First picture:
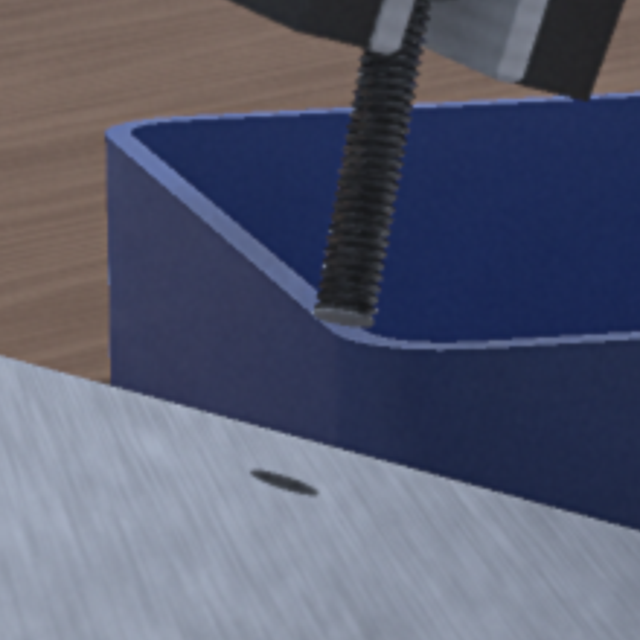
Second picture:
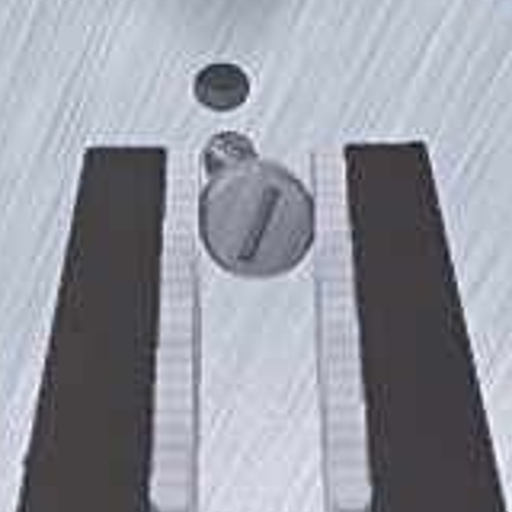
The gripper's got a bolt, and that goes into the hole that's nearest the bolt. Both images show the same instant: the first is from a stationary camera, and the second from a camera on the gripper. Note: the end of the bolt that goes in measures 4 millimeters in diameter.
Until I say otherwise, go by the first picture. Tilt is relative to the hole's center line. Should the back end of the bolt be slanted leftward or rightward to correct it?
It should be slanted rightward.

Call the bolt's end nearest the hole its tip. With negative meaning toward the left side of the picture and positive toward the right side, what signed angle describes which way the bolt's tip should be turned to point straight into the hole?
-7°

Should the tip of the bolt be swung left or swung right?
It should be swung left.

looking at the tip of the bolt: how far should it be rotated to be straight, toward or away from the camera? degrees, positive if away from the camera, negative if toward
+20°

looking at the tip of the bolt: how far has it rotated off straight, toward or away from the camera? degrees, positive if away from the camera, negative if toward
-20°
